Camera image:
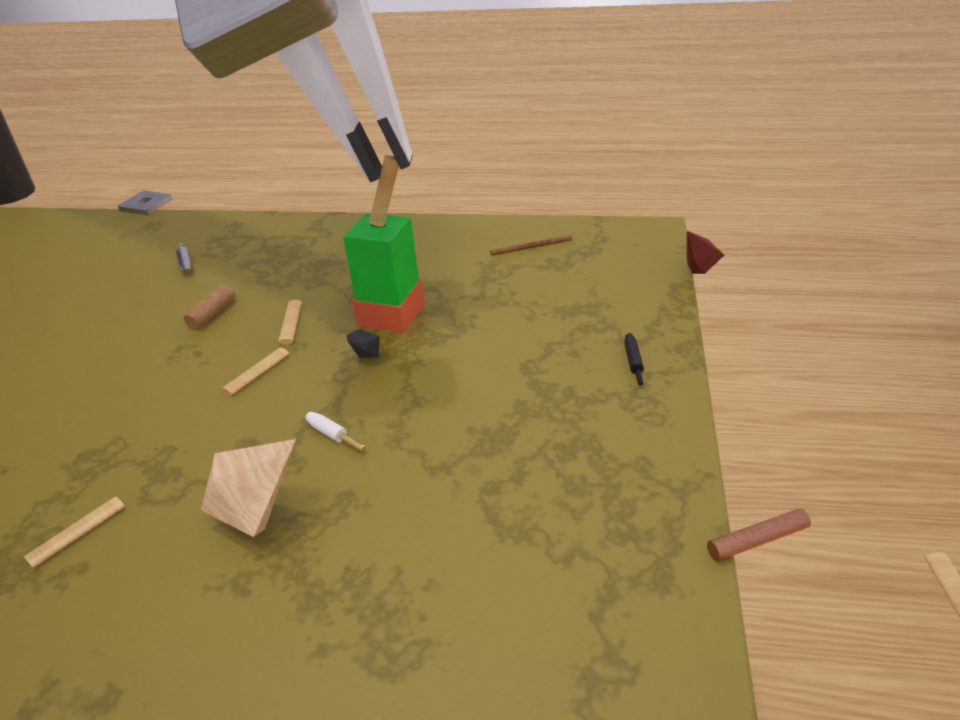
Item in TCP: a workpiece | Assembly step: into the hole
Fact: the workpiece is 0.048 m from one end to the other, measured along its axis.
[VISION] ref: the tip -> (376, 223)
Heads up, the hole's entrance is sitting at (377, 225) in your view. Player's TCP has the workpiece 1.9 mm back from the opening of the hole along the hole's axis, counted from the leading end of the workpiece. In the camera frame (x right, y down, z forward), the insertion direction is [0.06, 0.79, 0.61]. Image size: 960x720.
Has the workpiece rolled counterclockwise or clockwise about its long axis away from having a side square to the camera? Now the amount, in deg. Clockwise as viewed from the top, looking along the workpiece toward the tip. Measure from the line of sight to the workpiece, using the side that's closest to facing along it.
Hard to tell from this view: probably between 19.0° clockwise and 12.0° counterclockwise. A closer look or another angle would help.
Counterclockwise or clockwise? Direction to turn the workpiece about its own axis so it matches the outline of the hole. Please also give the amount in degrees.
Hard to tell from this view: somewhere between 36.0° clockwise and 5.0° clockwise. A closer look or another angle would help.
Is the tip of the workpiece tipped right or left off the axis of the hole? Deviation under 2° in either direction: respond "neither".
left
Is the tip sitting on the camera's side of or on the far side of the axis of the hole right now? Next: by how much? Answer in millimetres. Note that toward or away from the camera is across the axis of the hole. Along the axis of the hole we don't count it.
1.7 mm to the camera's side
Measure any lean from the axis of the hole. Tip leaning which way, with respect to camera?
Away from the camera.
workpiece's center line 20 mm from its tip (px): (382, 197)
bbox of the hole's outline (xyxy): [370, 223, 385, 227]
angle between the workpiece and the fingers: 40.7°
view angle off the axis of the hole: 63.8°
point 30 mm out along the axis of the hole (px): (371, 181)
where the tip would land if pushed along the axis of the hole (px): (376, 226)
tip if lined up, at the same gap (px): (377, 222)
